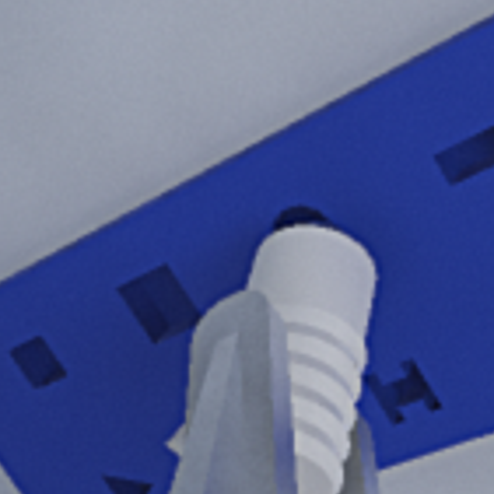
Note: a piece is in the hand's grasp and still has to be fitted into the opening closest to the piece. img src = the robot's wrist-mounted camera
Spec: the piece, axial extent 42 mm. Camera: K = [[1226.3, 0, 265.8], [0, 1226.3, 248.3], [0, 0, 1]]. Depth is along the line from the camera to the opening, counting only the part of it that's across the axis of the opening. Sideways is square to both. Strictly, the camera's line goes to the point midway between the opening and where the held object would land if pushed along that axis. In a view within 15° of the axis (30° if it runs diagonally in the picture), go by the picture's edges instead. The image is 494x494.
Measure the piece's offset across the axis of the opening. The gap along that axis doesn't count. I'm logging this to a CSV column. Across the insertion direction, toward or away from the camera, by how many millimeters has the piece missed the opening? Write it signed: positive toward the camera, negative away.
2.4
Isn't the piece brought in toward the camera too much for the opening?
Yes
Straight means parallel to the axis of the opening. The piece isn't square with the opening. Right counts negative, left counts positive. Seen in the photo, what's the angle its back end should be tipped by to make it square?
17°
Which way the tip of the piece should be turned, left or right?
It should be turned to the right.
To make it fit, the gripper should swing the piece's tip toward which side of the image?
Right
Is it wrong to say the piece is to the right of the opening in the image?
No
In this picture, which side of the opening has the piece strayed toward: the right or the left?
It has strayed toward the right.
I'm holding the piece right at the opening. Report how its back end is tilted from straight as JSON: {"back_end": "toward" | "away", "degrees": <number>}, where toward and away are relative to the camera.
{"back_end": "away", "degrees": 10}
